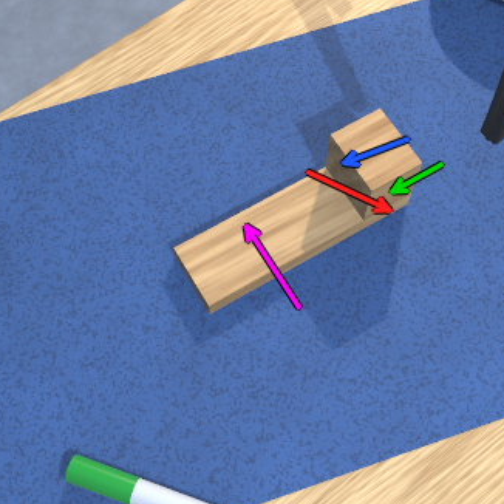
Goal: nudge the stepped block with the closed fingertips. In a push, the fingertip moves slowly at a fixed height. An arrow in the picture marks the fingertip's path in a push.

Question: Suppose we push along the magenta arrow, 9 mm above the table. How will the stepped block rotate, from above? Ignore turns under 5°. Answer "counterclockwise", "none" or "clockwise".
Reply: clockwise

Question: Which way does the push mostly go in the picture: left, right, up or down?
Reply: up

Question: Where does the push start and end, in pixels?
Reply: From [299, 307] to [246, 226]
